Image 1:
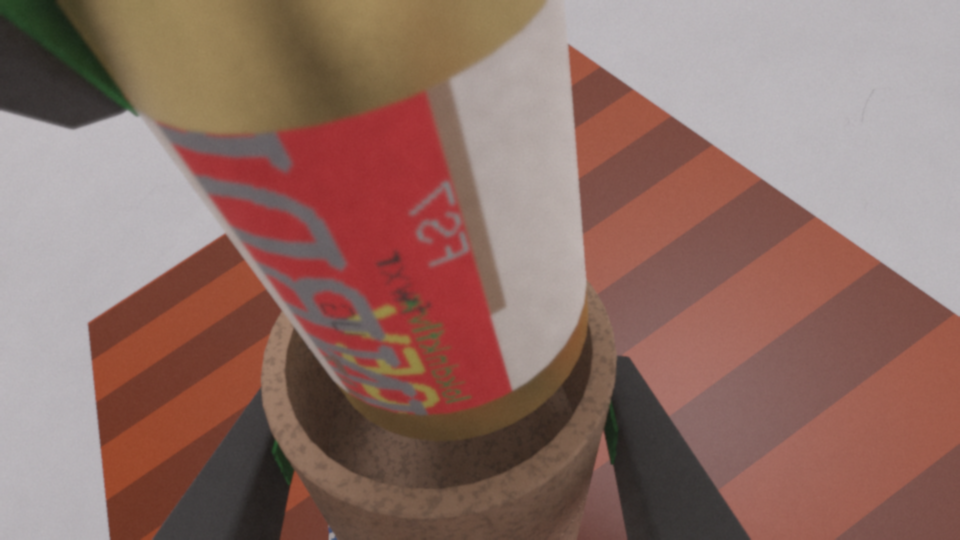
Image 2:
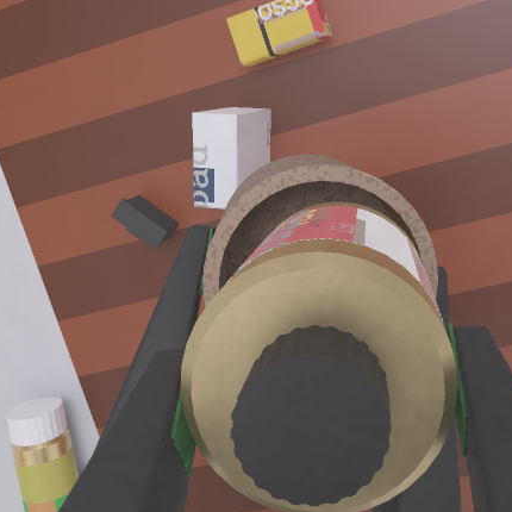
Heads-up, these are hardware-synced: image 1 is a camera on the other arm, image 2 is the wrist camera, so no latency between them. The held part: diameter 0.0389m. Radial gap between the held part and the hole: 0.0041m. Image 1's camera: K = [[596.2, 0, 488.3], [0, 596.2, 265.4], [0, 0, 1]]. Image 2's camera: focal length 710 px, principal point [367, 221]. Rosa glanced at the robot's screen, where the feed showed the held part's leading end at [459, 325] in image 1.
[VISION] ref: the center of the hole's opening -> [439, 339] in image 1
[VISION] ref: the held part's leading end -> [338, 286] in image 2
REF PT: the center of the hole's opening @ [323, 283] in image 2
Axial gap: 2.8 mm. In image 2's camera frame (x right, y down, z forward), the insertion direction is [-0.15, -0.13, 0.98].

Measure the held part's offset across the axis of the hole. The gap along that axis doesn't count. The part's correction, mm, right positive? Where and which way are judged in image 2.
-3 mm

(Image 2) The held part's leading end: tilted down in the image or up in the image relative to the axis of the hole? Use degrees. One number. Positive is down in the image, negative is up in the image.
0

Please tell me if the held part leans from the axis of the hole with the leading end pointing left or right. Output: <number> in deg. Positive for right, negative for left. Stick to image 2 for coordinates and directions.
9
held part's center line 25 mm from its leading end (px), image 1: [416, 207]
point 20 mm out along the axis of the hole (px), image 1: [426, 248]
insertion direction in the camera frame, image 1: [0.03, 0.68, 0.73]
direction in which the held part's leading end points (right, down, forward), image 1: [0.17, 0.64, 0.75]
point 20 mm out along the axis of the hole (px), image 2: [331, 304]
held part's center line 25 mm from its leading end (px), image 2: [333, 316]
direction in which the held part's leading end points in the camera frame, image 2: [0.00, -0.14, 0.99]
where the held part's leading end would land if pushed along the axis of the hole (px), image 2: [337, 283]
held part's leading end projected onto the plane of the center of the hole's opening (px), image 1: [460, 335]

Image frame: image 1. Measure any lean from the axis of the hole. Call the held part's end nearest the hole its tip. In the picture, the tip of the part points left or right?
right

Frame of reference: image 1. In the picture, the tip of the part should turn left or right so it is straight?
left
